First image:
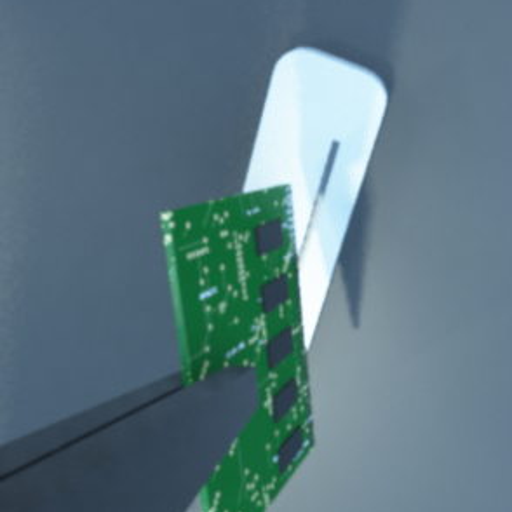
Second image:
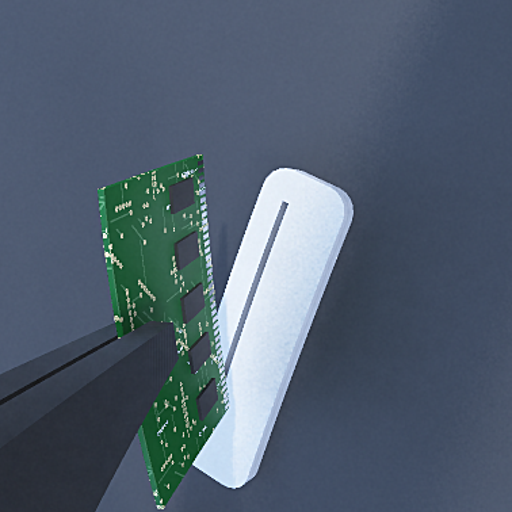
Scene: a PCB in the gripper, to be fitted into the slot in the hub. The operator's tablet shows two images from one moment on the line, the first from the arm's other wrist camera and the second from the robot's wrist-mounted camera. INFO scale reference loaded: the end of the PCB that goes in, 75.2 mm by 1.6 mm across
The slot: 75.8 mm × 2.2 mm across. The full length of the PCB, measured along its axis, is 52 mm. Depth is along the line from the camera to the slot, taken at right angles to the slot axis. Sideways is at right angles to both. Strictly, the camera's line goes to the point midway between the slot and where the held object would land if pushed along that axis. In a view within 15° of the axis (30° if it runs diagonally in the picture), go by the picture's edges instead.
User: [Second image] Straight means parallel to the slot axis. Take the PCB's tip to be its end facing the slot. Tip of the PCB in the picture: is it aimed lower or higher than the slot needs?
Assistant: higher

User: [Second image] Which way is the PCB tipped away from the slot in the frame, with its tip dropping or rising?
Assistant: rising

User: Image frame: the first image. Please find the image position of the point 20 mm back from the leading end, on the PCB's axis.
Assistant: [267, 346]

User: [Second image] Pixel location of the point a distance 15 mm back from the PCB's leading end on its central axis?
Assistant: [191, 306]

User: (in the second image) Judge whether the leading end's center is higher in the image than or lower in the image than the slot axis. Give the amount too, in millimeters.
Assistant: 10.5 mm higher

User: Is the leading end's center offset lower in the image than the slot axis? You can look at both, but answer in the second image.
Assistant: No

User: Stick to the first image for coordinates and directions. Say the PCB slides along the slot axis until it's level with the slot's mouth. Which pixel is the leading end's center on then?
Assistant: [310, 293]

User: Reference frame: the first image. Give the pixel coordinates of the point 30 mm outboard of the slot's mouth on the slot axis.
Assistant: [279, 313]

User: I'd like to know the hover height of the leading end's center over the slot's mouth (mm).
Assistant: 15.5

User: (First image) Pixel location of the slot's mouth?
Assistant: [300, 261]

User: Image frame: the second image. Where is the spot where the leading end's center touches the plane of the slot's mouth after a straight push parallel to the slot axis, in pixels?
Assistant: [239, 282]

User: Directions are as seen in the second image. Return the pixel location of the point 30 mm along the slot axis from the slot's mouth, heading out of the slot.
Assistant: [186, 333]

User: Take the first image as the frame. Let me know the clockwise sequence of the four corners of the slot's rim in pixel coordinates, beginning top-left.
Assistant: [331, 143], [339, 145], [273, 364], [265, 363]

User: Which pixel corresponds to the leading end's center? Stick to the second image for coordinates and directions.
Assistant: [211, 288]

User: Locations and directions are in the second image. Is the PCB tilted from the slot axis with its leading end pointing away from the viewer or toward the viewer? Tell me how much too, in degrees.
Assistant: 8 degrees away

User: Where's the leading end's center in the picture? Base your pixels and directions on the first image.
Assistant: [301, 319]

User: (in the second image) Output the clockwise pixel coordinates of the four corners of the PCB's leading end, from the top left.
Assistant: [198, 160], [203, 160], [229, 401], [224, 400]

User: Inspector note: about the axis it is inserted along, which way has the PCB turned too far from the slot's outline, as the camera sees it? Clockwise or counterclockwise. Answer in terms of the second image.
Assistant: counterclockwise

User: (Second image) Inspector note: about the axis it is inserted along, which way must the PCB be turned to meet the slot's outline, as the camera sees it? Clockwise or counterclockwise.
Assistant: clockwise

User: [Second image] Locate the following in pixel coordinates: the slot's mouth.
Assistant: [243, 317]

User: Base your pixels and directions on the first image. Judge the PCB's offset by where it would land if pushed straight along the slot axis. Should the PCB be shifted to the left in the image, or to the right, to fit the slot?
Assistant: It should be shifted to the left.

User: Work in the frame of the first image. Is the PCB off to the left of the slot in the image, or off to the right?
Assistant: It's off to the right.
